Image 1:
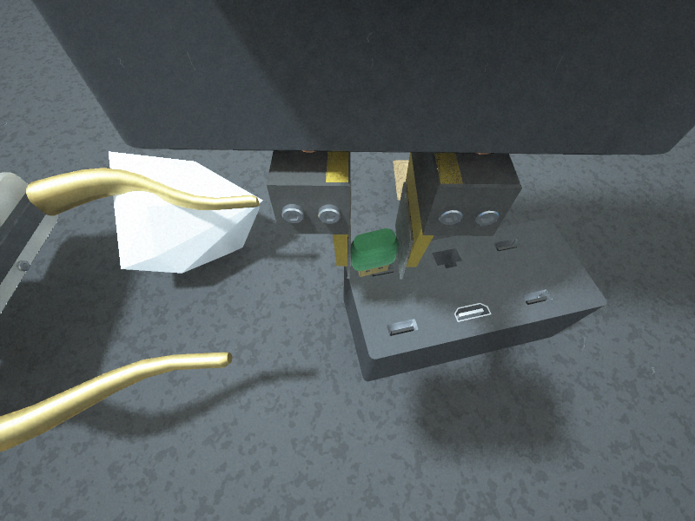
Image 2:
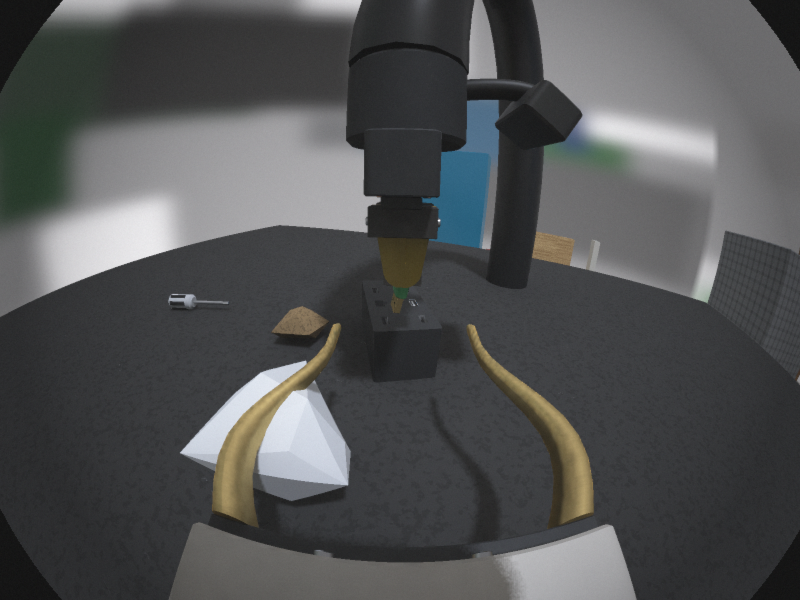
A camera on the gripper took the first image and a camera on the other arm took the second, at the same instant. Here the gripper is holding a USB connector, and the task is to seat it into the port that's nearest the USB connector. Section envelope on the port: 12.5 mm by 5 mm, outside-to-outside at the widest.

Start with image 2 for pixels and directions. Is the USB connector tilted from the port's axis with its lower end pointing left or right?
left
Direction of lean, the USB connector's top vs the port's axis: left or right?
right
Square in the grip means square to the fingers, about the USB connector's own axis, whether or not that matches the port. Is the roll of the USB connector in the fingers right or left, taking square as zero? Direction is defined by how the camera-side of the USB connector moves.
right
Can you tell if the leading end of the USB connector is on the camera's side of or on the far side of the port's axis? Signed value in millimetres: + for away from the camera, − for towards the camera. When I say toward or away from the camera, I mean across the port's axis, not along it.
-6
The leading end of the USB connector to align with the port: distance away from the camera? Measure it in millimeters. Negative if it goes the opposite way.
6
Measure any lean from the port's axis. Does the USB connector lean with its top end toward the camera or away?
toward
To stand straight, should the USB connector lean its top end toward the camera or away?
away
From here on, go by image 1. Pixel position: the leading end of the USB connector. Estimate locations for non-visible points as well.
[372, 268]
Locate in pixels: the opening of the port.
[383, 269]
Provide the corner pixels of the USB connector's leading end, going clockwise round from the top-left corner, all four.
[357, 267], [385, 260], [387, 270], [359, 277]
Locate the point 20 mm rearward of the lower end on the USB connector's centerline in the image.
[373, 251]
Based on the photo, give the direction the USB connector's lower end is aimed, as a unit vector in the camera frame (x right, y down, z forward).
[0.05, 0.34, 0.94]
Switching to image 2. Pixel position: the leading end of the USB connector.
[394, 308]
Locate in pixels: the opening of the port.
[385, 320]
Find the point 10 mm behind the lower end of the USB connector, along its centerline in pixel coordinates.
[398, 295]
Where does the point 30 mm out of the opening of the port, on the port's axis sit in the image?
[386, 280]
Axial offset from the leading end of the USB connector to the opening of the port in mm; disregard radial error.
12 mm
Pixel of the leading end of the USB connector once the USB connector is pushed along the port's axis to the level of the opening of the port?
[394, 324]
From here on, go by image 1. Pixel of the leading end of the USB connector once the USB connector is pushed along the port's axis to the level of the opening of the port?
[370, 282]
